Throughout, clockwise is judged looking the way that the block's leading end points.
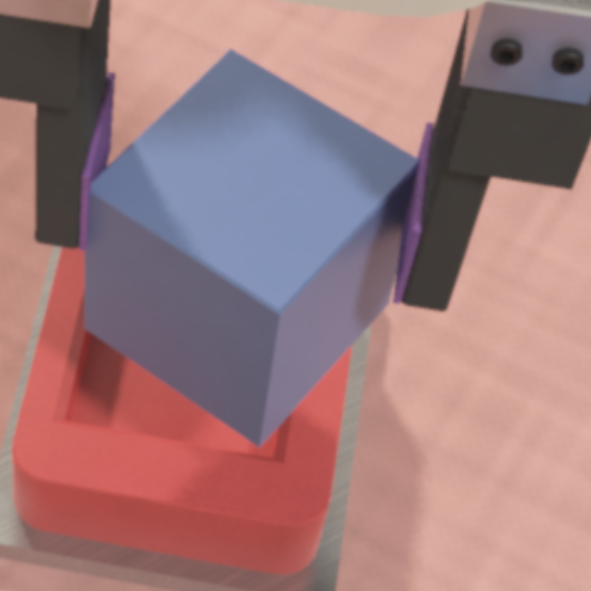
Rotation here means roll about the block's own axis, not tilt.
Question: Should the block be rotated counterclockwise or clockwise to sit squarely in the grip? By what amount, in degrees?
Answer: 28.5 deg counterclockwise
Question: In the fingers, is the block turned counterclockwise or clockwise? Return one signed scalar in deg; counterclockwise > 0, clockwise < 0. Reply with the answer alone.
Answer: -28.5
